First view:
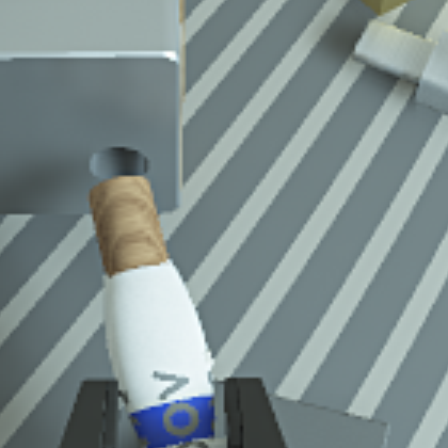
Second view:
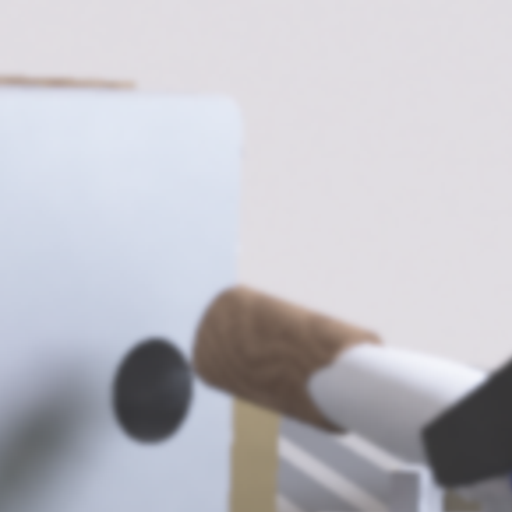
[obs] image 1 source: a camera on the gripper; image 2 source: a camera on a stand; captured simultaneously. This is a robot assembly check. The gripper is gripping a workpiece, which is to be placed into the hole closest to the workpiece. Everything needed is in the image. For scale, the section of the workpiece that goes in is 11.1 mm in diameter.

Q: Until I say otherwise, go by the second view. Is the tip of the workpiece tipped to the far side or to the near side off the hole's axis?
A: near side
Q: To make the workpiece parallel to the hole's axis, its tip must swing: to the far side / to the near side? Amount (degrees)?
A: far side, 15.0 degrees
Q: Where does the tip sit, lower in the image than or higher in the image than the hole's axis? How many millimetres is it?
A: higher, 6.6 mm
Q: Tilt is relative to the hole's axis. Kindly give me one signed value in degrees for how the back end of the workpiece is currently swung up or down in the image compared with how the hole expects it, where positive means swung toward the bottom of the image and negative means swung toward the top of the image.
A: +11.2°
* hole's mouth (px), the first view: (119, 165)
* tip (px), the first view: (118, 188)
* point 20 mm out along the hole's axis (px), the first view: (116, 256)
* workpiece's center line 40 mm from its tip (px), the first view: (172, 408)
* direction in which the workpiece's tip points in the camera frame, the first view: [-0.23, -0.85, 0.47]
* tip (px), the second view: (222, 335)
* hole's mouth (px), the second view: (152, 391)
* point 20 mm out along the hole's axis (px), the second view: (285, 409)
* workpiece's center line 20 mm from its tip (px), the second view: (384, 395)
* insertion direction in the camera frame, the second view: [-0.69, -0.12, 0.71]
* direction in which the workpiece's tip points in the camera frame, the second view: [-0.81, -0.32, 0.49]
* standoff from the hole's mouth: 9.9 mm
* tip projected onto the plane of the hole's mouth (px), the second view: (158, 327)
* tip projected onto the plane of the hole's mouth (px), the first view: (119, 144)
